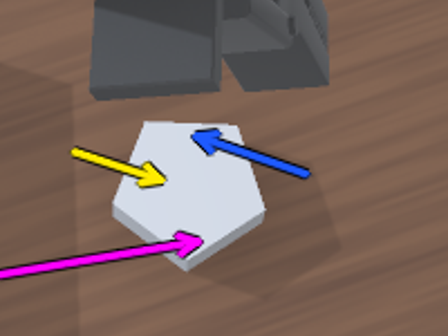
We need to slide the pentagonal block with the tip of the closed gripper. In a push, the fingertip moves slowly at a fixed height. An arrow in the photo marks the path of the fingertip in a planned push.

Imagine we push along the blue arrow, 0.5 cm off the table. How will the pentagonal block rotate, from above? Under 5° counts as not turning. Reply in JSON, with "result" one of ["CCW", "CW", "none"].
{"result": "CCW"}
